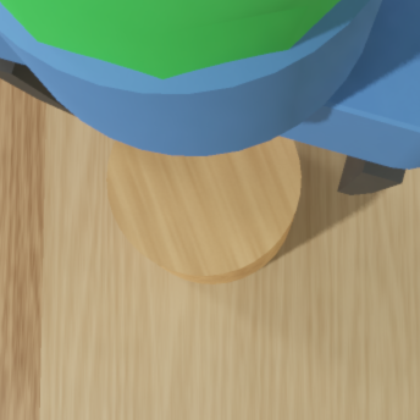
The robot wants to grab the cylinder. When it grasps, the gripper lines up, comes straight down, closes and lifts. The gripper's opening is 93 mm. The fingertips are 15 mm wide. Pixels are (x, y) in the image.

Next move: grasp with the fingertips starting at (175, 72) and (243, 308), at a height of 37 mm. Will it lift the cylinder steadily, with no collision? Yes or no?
Yes
